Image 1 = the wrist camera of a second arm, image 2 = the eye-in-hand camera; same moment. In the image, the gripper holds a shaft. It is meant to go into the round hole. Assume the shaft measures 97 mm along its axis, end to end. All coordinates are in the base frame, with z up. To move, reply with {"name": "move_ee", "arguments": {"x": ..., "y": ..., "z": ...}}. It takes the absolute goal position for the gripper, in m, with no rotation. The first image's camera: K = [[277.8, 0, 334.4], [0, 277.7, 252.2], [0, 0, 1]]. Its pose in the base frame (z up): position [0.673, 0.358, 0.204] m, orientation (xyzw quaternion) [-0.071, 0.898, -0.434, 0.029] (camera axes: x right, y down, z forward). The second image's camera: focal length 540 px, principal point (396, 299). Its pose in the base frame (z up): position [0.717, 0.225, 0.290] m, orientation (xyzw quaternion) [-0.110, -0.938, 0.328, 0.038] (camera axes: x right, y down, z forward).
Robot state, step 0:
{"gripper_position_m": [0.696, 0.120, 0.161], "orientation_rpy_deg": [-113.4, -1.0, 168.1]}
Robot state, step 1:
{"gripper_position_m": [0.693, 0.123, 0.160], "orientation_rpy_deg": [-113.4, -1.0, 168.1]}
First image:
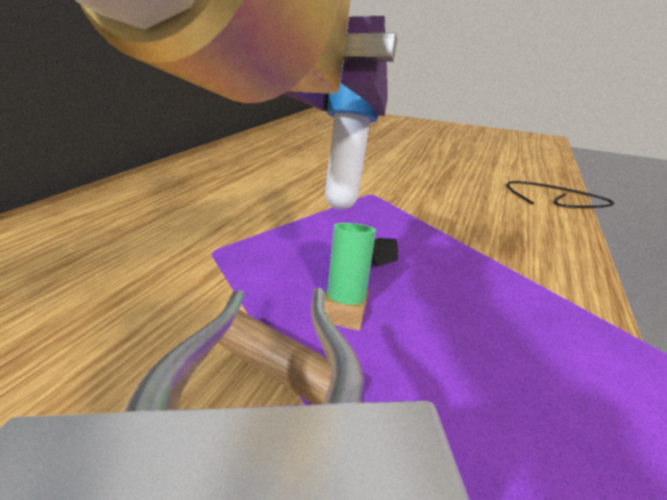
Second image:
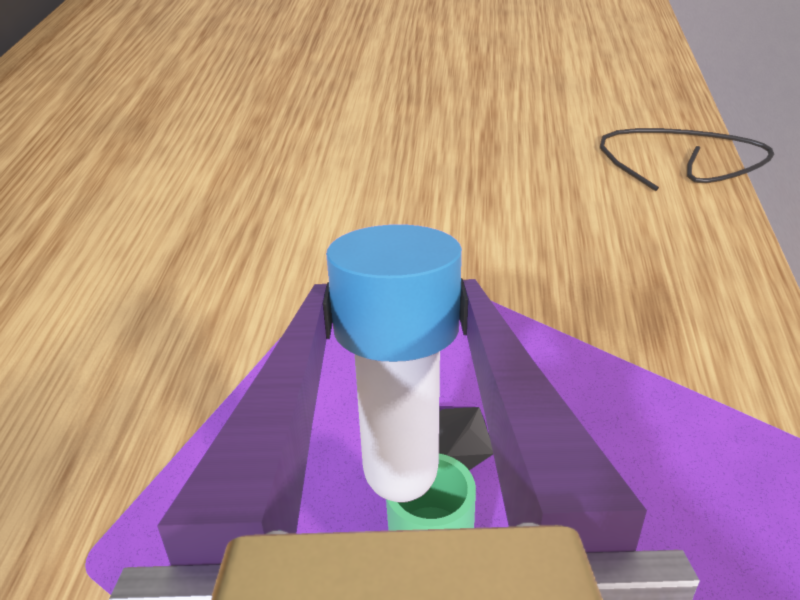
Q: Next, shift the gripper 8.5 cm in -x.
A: {"name": "move_ee", "arguments": {"x": 0.608, "y": 0.123, "z": 0.160}}

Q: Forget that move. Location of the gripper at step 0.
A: [0.696, 0.120, 0.161]

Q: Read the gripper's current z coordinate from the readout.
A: 0.160
